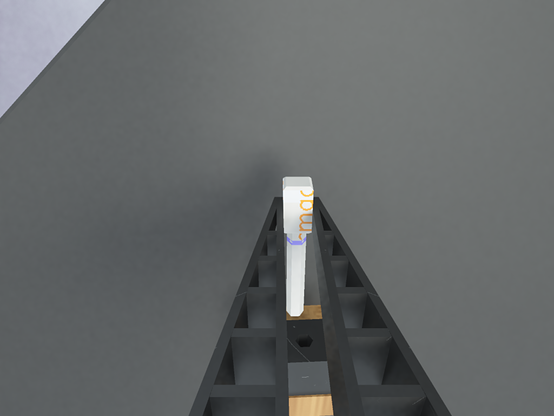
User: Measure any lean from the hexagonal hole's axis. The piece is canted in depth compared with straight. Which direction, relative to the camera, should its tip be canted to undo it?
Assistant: Away from the camera
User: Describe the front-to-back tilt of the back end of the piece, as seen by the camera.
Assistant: Leaning away from the camera
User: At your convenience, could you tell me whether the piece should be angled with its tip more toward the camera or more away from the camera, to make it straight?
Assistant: Away
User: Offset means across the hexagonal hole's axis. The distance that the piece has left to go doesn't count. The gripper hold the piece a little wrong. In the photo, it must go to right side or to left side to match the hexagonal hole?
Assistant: Right side
